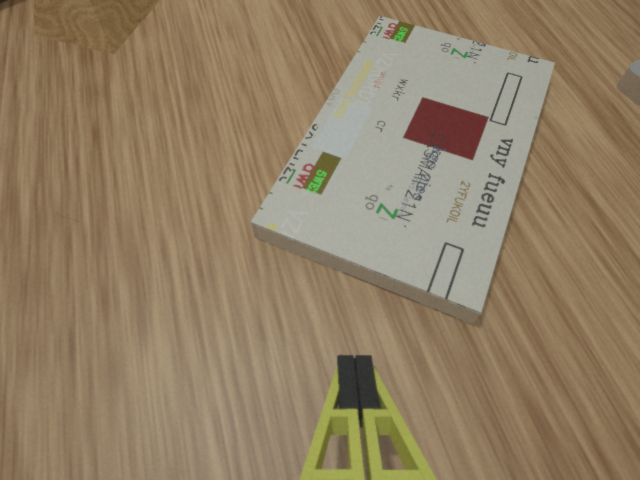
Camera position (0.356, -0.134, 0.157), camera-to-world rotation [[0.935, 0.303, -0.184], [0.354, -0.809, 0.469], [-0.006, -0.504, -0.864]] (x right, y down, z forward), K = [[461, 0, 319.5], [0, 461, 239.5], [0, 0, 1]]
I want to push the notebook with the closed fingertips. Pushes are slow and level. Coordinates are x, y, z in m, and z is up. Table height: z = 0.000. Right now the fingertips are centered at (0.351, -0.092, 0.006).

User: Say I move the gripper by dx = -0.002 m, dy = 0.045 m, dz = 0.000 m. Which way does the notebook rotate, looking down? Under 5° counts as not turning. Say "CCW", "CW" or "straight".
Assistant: straight

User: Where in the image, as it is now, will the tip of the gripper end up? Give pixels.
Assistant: (386, 247)

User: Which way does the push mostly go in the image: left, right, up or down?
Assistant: up

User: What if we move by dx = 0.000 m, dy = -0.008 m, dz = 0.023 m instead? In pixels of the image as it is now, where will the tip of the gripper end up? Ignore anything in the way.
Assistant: (349, 367)
